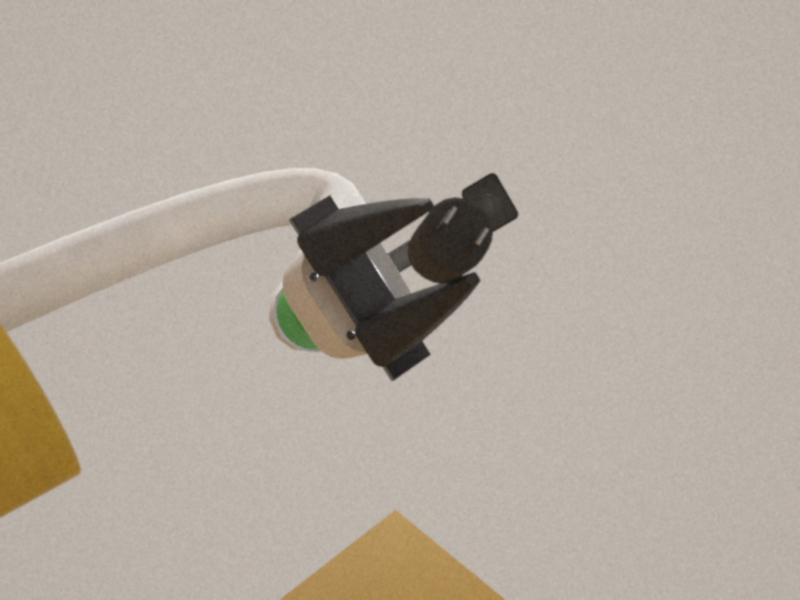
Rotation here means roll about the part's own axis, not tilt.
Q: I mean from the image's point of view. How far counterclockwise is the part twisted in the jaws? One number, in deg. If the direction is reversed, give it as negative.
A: +24
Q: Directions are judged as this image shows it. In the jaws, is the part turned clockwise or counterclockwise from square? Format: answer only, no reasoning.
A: Counterclockwise
